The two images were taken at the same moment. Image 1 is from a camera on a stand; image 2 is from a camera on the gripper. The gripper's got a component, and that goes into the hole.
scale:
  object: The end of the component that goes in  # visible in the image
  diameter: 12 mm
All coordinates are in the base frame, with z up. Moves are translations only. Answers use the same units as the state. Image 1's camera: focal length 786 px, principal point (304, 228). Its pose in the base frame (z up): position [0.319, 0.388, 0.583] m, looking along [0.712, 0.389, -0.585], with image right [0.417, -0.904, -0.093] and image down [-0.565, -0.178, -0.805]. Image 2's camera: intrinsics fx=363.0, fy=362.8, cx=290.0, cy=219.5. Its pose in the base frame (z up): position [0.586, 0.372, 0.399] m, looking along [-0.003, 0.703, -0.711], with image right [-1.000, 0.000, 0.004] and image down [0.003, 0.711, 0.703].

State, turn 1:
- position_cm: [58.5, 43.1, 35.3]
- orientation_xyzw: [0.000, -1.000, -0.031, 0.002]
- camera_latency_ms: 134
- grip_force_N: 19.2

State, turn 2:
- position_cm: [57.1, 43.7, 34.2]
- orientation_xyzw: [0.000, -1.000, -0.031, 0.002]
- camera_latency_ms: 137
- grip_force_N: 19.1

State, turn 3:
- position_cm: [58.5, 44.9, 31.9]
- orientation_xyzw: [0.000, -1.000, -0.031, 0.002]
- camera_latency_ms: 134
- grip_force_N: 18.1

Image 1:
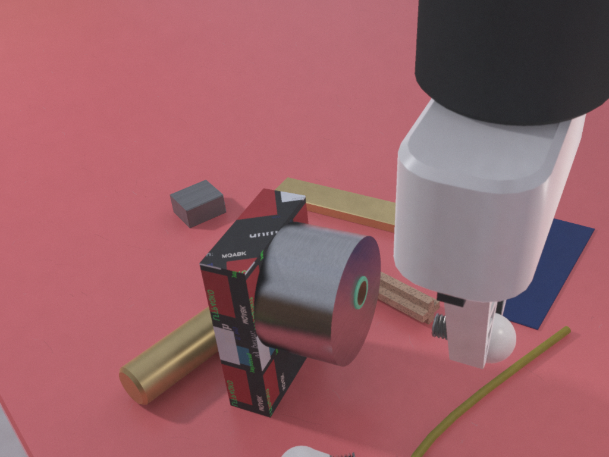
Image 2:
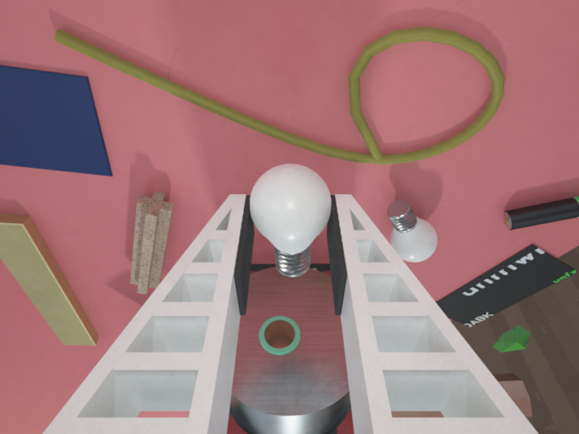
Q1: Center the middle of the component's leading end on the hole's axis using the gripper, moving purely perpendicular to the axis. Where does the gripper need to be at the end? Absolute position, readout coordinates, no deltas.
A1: [59.0, 44.9, 32.4]
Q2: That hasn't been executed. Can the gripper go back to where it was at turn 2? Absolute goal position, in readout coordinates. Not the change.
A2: [57.1, 43.7, 34.2]
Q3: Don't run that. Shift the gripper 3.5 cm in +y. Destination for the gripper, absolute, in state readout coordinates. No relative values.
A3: [58.5, 48.4, 31.9]
